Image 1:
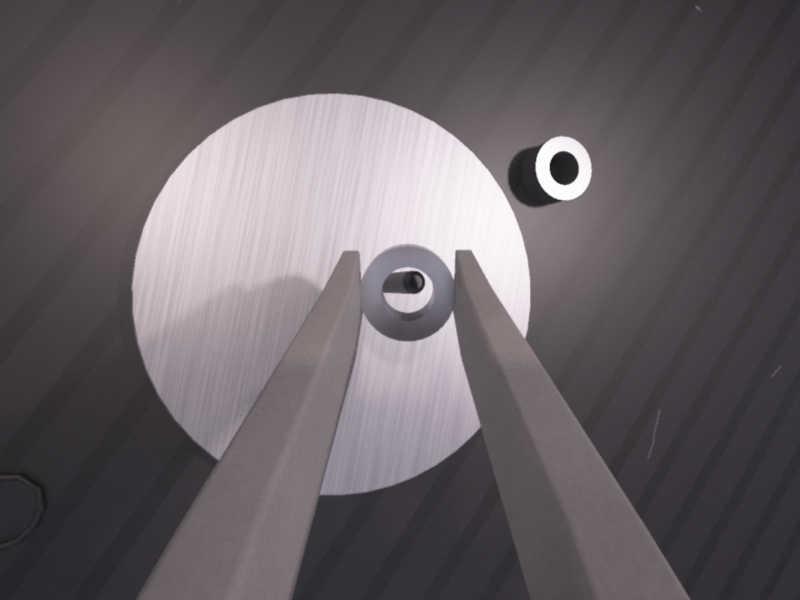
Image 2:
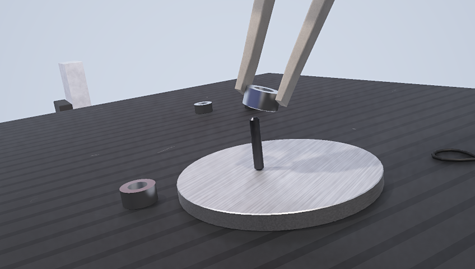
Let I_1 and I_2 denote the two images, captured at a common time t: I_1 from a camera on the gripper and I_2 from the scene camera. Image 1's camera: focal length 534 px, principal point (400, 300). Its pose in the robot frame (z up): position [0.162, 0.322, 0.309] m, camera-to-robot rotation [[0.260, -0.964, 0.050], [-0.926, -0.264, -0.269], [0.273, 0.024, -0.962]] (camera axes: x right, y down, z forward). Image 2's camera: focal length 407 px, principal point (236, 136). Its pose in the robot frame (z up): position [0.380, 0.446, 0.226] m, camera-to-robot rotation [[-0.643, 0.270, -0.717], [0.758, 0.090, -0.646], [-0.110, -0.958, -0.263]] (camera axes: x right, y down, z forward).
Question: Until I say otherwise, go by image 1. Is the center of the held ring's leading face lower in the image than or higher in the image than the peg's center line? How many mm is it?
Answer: 1.6 mm lower
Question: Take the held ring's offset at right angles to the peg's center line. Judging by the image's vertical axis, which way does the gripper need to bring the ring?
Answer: Up
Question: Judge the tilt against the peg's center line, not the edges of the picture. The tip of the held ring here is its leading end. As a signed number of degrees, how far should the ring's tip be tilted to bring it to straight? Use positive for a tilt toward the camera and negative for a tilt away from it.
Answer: +17°
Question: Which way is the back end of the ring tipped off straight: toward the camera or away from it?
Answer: The back end is tipped toward the camera.
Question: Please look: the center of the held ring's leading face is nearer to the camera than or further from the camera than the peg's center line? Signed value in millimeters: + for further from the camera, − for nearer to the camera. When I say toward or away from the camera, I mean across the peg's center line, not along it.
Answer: -4.4
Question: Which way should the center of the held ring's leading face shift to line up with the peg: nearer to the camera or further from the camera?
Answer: Further
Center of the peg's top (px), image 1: (415, 282)
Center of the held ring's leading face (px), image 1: (407, 288)
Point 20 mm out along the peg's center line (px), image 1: (440, 281)
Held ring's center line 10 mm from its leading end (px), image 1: (407, 293)
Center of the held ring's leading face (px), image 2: (259, 106)
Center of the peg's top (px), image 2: (254, 117)
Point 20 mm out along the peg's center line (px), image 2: (250, 87)
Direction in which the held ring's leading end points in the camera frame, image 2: [-0.21, 0.94, 0.26]
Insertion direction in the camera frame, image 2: [0.11, 0.96, 0.26]
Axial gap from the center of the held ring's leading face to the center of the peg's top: 6.6 mm
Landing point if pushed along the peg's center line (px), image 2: (260, 116)
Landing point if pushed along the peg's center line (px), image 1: (400, 288)
